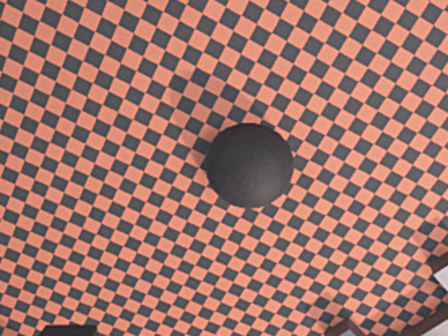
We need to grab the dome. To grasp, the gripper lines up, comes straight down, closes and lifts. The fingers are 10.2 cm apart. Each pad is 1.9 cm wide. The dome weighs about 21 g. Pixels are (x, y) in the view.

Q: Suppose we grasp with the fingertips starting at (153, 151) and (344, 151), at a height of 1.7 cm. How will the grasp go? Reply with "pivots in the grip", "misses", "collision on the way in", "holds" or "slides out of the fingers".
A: slides out of the fingers
